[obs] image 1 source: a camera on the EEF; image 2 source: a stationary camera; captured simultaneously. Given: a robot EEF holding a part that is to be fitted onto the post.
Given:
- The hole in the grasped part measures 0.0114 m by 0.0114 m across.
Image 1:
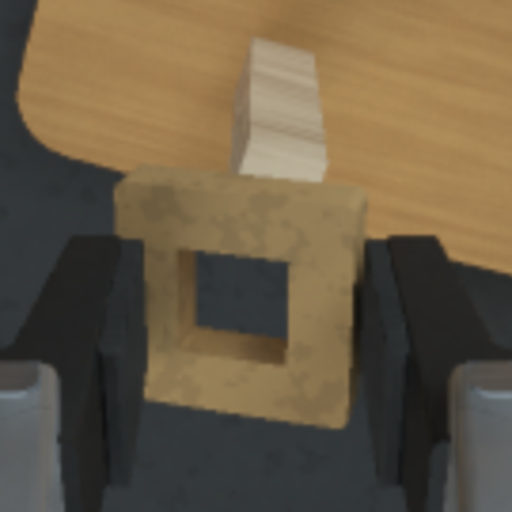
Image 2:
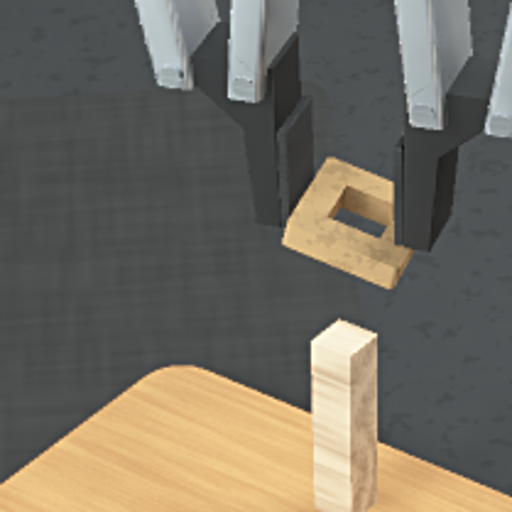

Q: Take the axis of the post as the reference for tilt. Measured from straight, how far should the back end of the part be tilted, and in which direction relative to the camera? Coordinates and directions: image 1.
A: 4.2°, away from the camera
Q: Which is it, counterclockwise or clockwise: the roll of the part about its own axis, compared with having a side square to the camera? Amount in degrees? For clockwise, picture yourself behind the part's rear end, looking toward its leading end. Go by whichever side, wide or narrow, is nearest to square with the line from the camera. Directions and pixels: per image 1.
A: counterclockwise, 30.9°
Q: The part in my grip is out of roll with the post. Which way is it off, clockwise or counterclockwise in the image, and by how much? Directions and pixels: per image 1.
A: Counterclockwise, by 16.4°.
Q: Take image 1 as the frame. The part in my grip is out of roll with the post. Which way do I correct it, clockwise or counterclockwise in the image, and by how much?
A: Clockwise, by 16.4°.
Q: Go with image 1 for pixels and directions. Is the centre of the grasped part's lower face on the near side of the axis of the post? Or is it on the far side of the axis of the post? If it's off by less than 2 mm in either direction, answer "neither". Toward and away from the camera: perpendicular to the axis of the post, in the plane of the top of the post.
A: neither
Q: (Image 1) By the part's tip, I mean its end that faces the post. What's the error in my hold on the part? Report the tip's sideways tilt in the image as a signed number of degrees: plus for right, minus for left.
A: 15.5°
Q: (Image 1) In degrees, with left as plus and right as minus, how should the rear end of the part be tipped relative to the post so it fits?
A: -15.5°
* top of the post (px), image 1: (276, 188)
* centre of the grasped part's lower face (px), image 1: (248, 284)
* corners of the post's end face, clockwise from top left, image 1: (249, 141), (327, 163), (303, 233), (226, 213)
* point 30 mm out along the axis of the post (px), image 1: (279, 311)
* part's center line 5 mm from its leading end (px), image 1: (233, 304)
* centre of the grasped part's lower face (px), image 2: (356, 233)
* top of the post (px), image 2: (344, 338)
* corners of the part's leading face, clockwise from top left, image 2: (322, 177), (431, 222), (391, 291), (280, 245)
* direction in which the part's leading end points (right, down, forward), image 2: [-0.17, 0.63, 0.76]
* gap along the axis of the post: 26 mm
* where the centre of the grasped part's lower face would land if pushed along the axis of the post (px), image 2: (357, 343)
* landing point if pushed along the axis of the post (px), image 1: (250, 180)
